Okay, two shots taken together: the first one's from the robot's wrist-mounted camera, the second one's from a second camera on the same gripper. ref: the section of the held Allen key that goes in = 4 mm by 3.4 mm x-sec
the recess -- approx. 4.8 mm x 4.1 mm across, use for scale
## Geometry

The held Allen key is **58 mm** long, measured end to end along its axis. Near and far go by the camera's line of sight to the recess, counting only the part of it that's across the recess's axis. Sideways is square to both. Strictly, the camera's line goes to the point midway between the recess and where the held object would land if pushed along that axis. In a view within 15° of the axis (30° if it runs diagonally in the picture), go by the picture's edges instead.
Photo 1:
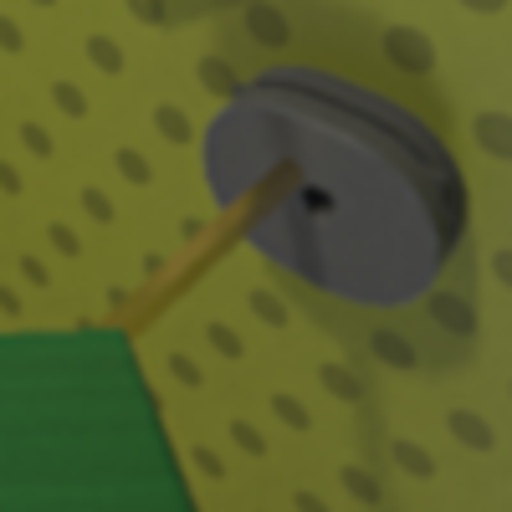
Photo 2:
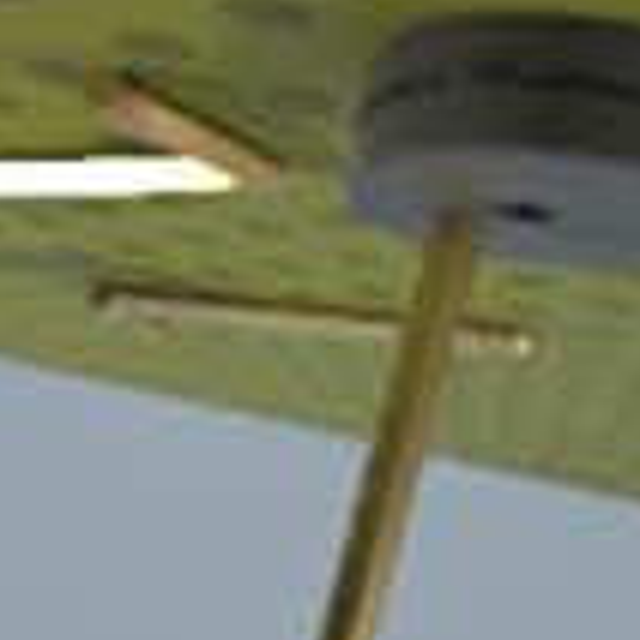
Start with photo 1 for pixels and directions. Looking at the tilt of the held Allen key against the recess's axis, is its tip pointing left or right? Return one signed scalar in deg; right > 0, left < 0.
+4

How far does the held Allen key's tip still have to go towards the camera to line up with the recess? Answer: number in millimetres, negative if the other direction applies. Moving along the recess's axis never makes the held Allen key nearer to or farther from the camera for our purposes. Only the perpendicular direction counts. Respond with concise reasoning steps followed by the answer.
Photo 1: tip at (291, 171), recess at (317, 202)
Photo 2: tip at (459, 219), recess at (520, 212)
Let g be the gap along the axis, d the offset away from photo 1's camera, and s the offset to the right in photo 1
s ≈ -4.3 mm
In photo 1 it looks -0.8 mm out along the axis: 0.76 g + 0.65 d + 0.01 s = -0.8
In photo 2 it looks -3.9 mm across the axis (right is positive): 0.78 d + 0.62 s = -3.9
Solving: g = 0.4 mm, d = -1.6 mm
Answer: -1.6

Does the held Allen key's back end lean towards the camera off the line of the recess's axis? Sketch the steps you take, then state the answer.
If it were straight, the held Allen key would be seen about 49° from end-on
It's seen about 44° from end-on
Its back end leans 49 - 44 = 5° towards the camera, so its tip points away from the camera
Answer: yes

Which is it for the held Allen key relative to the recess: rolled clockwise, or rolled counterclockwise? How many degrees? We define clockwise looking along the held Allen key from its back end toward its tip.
Can't tell exactly from this view: somewhere between 16° clockwise and 17° counterclockwise. A closer look or another angle would help.

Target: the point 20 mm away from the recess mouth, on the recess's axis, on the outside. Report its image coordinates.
(222, 317)

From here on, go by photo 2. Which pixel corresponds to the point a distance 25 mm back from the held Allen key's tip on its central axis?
(359, 587)

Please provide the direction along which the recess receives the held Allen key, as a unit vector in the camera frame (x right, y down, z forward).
[0.15, -0.97, 0.20]

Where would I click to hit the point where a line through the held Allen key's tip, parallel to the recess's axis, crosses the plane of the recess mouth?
(460, 214)

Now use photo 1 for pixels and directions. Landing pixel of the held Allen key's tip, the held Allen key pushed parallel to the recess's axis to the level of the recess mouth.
(293, 169)
